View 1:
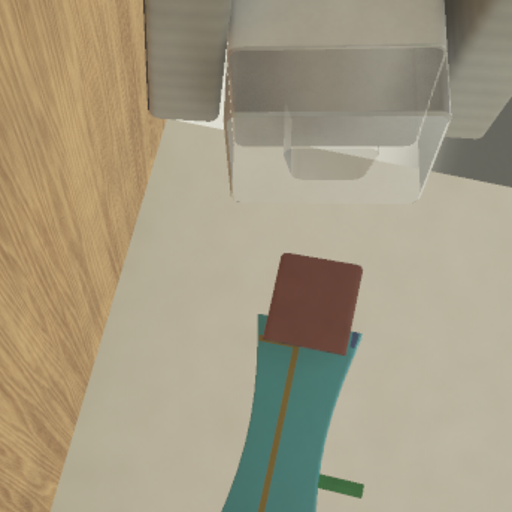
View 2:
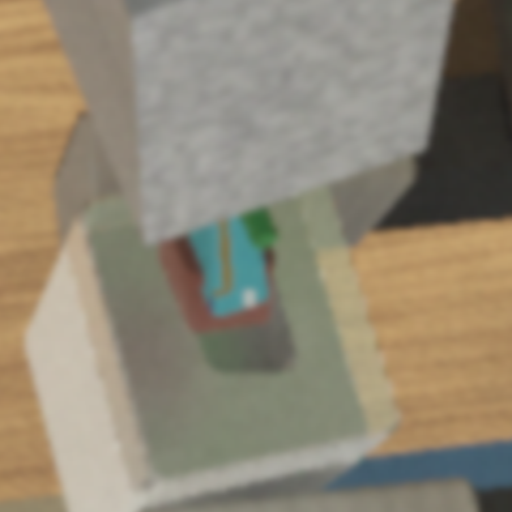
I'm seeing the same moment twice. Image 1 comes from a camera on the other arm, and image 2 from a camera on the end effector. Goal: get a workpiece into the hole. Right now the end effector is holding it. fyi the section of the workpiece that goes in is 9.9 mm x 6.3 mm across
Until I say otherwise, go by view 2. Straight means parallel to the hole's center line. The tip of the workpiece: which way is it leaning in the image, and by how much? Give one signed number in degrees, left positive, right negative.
-10°
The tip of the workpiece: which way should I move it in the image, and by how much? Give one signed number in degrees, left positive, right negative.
10°
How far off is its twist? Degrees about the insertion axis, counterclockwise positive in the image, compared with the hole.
+4
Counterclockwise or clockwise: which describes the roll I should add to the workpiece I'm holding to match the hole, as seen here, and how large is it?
Clockwise, 4°.
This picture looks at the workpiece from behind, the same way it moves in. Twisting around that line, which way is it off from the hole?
Counterclockwise.
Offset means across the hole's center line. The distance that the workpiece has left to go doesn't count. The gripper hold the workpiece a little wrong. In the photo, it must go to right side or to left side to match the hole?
Right side
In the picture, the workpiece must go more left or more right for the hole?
More right
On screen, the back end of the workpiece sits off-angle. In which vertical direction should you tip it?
Down
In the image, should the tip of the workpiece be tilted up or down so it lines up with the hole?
up
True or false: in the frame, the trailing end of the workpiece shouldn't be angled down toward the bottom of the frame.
False
